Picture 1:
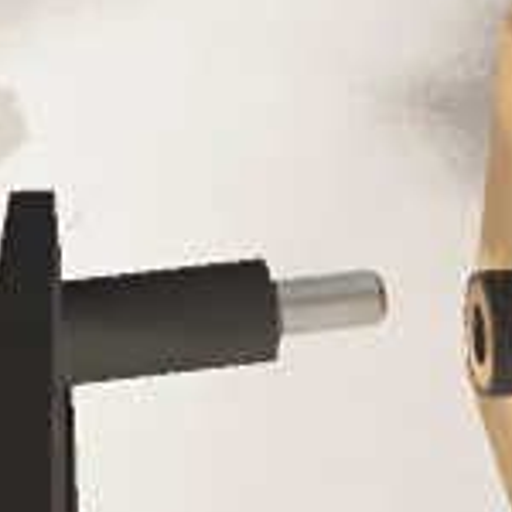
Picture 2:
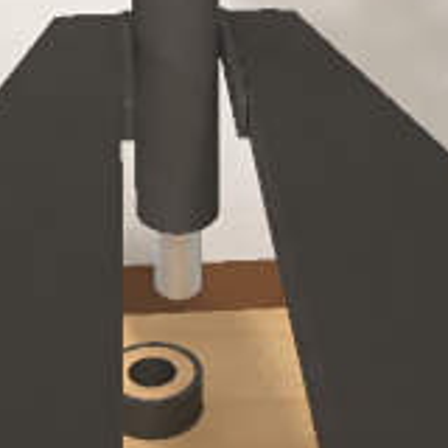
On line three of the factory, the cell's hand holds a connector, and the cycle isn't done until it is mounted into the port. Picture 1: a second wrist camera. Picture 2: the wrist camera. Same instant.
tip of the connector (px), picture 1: (381, 296)
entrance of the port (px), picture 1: (479, 334)
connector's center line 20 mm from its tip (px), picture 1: (174, 320)
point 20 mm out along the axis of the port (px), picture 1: (269, 346)
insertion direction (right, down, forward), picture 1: [1.00, -0.06, -0.01]
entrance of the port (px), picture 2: (152, 372)
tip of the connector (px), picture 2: (178, 290)
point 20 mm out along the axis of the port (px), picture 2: (149, 216)
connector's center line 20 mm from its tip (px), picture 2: (177, 141)
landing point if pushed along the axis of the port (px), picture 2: (179, 358)
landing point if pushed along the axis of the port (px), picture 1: (476, 290)
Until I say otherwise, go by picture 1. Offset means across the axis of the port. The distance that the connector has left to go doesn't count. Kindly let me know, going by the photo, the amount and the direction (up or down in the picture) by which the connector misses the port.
Up, 4.1 mm
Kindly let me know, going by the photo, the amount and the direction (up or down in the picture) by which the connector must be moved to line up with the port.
Down, 4.1 mm
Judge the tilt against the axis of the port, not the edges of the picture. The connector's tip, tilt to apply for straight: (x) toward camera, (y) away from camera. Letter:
x
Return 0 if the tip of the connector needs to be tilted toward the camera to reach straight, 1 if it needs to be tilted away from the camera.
0
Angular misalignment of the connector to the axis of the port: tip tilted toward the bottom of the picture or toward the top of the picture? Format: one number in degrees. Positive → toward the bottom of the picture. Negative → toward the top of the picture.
-3
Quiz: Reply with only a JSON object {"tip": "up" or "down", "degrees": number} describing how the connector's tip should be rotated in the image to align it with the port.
{"tip": "down", "degrees": 3}
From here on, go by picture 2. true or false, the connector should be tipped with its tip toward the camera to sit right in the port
true
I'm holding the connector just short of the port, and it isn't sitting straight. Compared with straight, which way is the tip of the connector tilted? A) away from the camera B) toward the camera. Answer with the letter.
A
